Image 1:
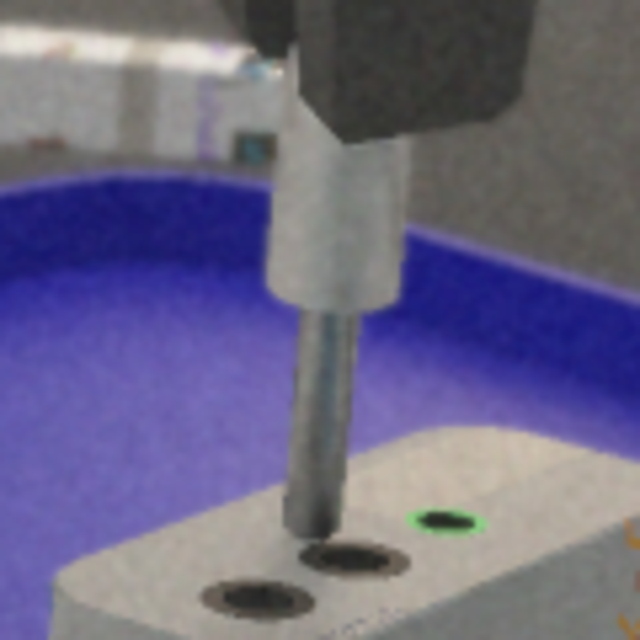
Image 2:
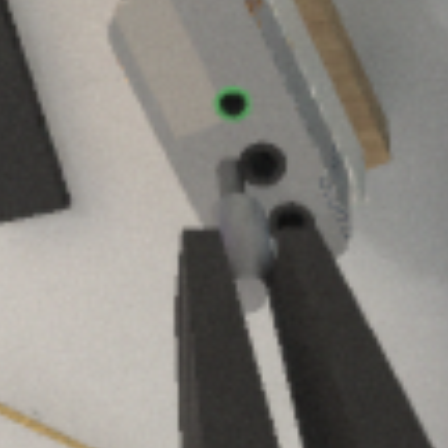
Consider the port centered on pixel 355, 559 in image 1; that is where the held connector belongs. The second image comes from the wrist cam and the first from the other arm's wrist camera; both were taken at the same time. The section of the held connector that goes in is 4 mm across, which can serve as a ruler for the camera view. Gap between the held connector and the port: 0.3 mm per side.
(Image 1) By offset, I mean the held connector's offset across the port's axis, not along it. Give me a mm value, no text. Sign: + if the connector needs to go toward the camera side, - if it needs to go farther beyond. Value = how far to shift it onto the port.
4.1
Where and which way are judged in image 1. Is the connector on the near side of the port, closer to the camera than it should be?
No
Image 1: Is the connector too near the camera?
No
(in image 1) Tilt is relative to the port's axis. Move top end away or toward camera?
away
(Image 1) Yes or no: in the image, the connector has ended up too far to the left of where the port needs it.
Yes
